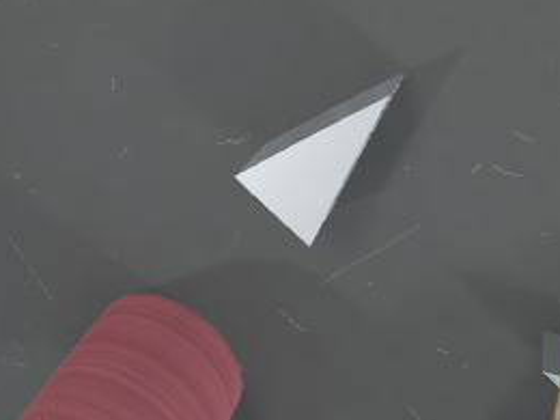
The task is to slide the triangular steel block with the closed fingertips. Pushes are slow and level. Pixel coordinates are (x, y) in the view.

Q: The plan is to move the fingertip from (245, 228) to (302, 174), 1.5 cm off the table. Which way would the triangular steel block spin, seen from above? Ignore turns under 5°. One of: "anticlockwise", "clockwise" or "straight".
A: straight
